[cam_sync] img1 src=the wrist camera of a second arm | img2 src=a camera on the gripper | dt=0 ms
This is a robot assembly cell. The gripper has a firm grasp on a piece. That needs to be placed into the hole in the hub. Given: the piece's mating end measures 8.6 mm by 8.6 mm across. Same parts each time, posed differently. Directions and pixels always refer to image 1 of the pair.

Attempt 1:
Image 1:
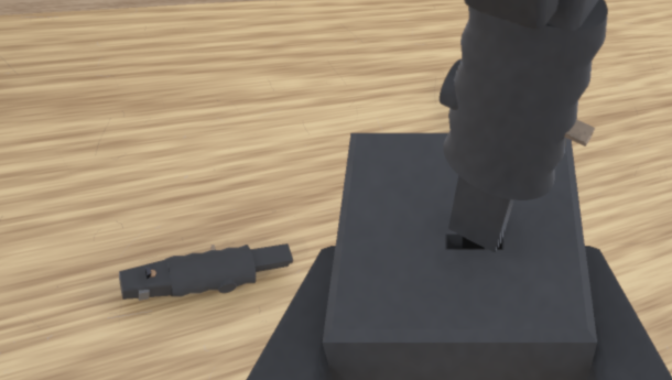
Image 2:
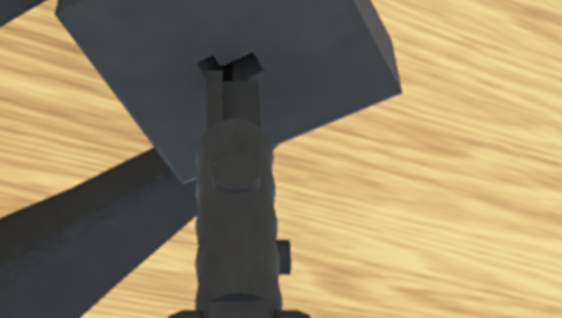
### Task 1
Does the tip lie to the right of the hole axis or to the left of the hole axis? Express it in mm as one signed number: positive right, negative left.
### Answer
1.4

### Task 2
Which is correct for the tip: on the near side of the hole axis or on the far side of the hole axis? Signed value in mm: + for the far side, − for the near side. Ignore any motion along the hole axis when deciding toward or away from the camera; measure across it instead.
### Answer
-0.9
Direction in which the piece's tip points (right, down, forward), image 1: [-0.12, 0.63, 0.77]

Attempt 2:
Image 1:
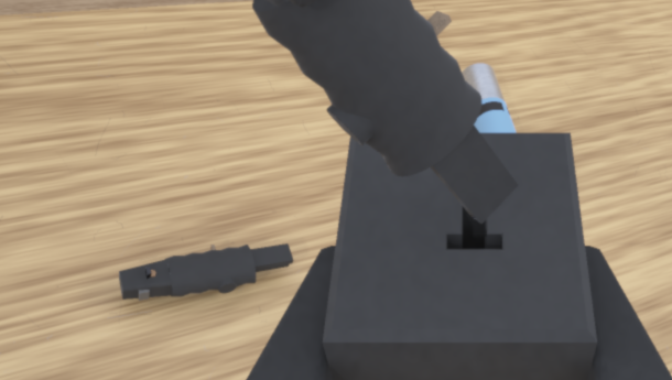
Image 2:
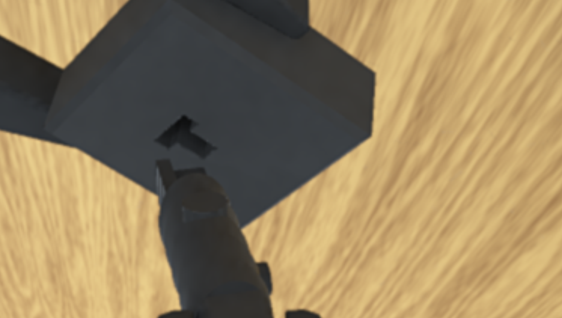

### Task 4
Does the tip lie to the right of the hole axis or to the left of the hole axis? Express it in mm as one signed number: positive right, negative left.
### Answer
1.7

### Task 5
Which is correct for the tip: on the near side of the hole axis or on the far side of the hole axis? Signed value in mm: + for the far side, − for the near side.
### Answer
0.8
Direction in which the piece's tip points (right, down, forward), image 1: [0.48, 0.61, 0.64]
